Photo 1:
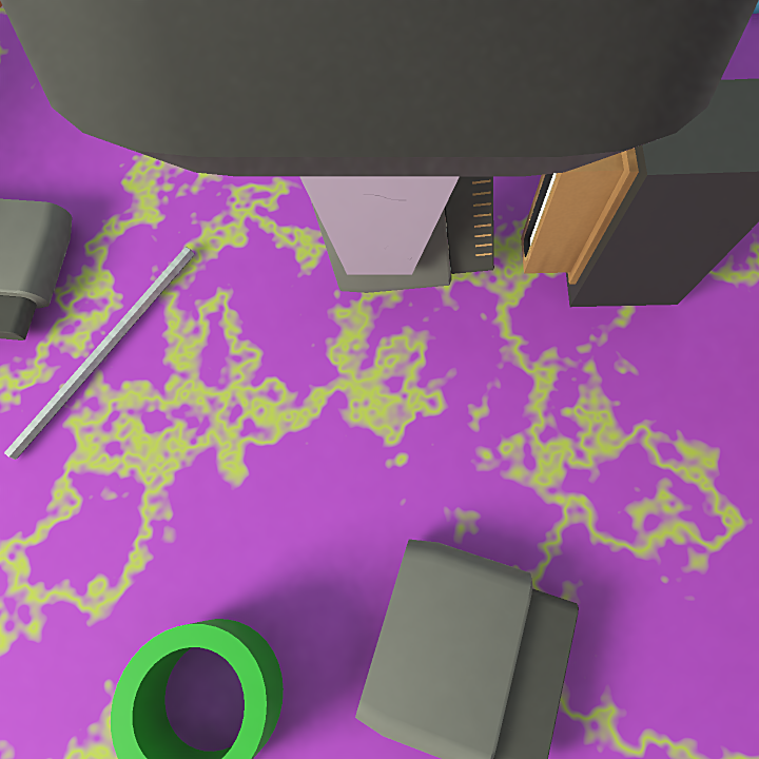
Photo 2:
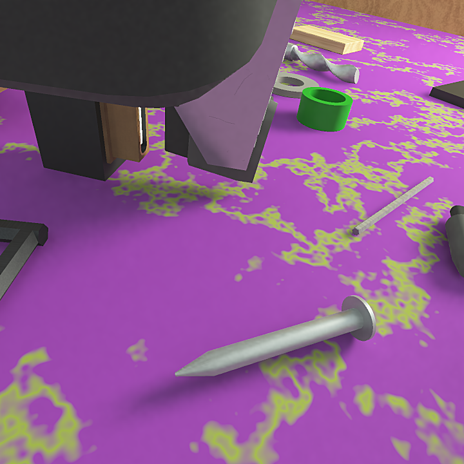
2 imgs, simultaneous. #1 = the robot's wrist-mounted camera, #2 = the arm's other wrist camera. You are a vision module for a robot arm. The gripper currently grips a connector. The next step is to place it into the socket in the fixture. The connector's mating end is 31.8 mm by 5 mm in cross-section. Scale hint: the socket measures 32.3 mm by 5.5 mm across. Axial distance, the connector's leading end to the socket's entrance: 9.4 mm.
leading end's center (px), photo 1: (492, 211)
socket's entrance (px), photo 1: (538, 210)
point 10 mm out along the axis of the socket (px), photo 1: (489, 211)
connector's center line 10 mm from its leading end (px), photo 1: (444, 216)
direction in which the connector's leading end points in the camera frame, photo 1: [0.99, -0.07, -0.16]
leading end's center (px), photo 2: (167, 116)
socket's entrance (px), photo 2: (142, 110)
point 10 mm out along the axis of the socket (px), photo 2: (168, 116)
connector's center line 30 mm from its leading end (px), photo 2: (248, 141)
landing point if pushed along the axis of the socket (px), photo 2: (142, 111)
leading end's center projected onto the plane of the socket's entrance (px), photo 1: (538, 210)
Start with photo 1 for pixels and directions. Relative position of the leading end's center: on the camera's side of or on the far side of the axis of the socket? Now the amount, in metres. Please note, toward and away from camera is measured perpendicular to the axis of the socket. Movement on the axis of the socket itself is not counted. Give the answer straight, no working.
far side, 0.0001 m
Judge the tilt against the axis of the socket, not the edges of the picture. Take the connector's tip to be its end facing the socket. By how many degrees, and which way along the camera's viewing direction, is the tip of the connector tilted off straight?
5° toward the camera
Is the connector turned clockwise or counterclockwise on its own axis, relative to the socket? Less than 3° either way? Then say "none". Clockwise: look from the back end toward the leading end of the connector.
counterclockwise
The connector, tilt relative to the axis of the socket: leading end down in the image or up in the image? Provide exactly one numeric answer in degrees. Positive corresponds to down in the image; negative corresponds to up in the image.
-5
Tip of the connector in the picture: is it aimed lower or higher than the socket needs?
higher
